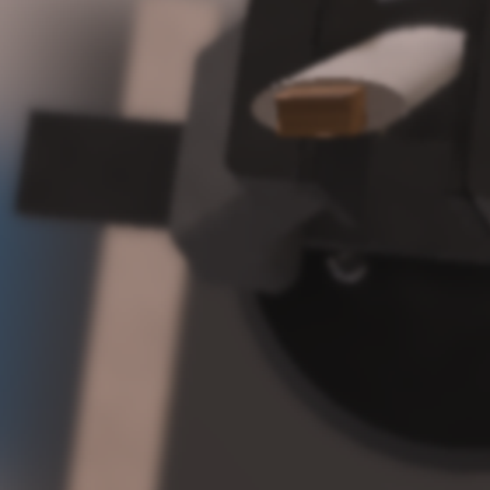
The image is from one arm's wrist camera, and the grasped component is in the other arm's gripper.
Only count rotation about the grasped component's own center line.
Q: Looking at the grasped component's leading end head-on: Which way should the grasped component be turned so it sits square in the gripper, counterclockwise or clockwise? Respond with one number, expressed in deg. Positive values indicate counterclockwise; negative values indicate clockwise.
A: -7
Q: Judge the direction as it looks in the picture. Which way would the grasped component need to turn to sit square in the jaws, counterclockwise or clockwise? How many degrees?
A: Clockwise, 7 degrees
